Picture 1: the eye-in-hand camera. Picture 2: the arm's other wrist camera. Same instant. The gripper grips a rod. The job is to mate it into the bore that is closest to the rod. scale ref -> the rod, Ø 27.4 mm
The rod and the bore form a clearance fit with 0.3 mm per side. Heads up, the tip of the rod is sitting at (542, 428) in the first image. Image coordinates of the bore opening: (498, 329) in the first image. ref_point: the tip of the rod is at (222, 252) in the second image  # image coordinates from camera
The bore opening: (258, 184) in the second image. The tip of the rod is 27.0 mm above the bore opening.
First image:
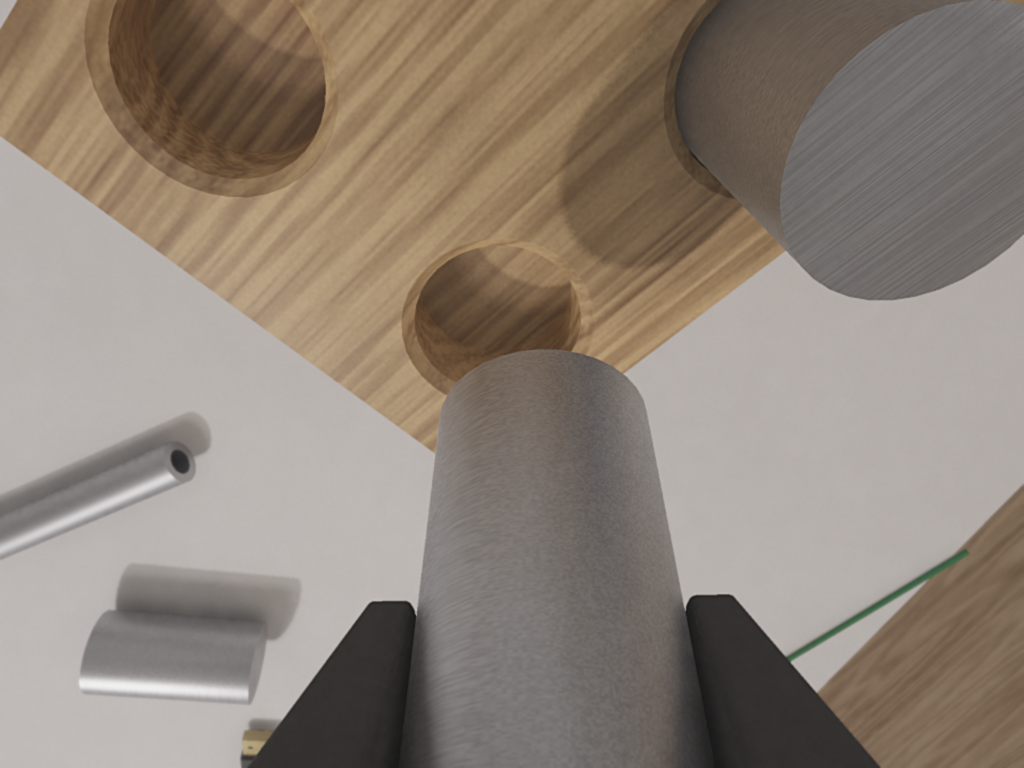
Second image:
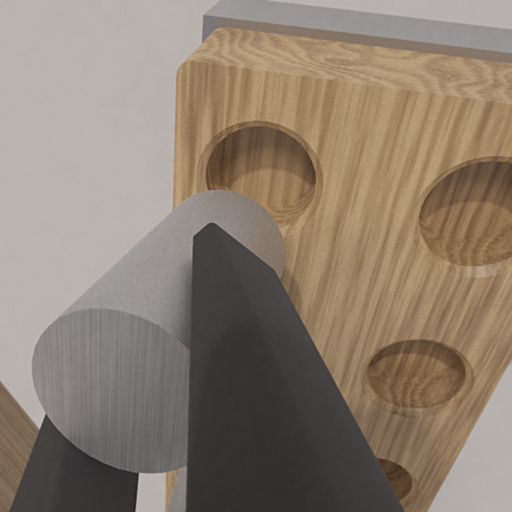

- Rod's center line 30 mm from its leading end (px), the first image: (550, 647)
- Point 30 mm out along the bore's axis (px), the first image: (507, 445)
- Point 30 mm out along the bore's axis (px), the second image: (236, 246)
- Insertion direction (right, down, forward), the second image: [0.22, -0.60, 0.77]
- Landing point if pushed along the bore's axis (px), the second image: (244, 196)
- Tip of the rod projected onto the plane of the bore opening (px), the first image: (528, 327)
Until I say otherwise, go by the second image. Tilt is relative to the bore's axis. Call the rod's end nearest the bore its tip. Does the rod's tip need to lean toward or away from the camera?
It needs to lean toward the camera.
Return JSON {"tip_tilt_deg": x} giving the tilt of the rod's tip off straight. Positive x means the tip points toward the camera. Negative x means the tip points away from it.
{"tip_tilt_deg": -7}
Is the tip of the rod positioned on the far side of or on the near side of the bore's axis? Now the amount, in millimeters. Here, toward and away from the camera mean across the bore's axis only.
Far side, 4.3 mm
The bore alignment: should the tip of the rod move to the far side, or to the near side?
Near side
